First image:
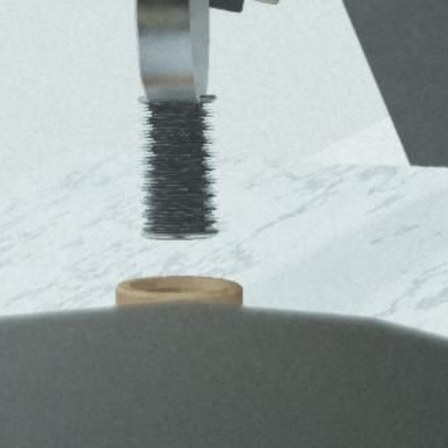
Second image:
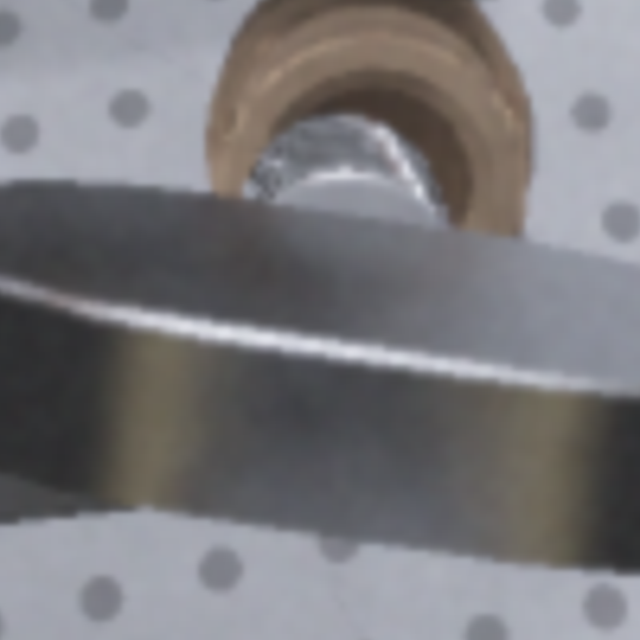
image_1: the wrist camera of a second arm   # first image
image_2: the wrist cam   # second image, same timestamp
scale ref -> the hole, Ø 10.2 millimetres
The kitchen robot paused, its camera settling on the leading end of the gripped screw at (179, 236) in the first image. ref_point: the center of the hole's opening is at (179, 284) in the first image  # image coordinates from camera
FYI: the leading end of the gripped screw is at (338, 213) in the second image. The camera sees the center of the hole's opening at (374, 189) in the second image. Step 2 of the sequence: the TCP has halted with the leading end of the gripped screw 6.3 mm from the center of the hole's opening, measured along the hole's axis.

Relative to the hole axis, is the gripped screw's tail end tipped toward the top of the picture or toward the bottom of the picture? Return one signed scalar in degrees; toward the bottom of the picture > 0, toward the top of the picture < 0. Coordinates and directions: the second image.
-1
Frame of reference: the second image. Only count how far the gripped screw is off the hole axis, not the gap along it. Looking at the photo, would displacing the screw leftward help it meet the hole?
No
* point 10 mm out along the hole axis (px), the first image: (179, 204)
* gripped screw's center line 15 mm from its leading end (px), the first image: (177, 112)
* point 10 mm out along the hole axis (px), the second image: (378, 229)
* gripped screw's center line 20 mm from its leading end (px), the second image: (347, 303)
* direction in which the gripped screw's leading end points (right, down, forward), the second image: [-0.02, 0.04, 1.00]
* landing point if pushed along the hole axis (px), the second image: (338, 188)
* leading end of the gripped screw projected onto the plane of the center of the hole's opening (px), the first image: (179, 287)
